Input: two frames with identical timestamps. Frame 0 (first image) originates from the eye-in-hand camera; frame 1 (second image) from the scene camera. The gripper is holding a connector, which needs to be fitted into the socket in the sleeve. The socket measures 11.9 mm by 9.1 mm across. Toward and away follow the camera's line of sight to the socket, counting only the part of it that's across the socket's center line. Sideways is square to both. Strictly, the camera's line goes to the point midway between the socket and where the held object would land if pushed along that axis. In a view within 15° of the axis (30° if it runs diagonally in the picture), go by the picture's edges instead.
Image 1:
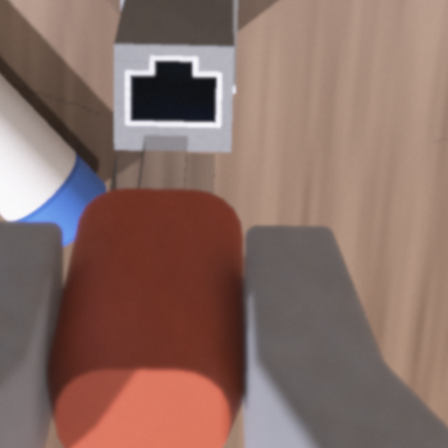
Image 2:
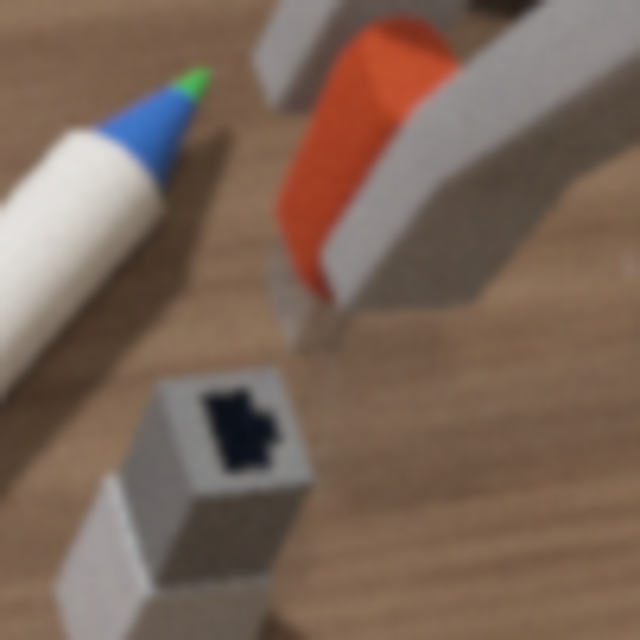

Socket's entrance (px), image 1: [173, 98]
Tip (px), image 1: [165, 177]
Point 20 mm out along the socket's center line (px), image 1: [167, 160]
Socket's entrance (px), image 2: [236, 431]
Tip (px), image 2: [301, 311]
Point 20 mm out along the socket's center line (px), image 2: [277, 344]
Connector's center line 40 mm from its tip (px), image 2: [393, 118]
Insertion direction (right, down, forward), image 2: [-0.14, 0.58, 0.80]
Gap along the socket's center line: 0.0270 m
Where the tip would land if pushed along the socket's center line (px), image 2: [244, 430]
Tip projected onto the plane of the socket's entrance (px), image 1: [173, 91]
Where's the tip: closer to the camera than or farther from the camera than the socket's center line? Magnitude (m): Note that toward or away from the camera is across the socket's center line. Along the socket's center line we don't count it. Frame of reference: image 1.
Closer, 0.0010 m
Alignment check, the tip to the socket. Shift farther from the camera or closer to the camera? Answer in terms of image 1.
Farther
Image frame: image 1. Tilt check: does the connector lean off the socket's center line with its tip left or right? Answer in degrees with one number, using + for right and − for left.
0
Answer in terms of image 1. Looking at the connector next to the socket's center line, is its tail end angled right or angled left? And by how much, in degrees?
0 degrees
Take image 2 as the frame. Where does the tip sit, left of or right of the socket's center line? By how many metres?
Right, 0.0008 m
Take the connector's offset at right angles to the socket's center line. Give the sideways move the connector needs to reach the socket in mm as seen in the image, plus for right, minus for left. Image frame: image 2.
-0.8 mm
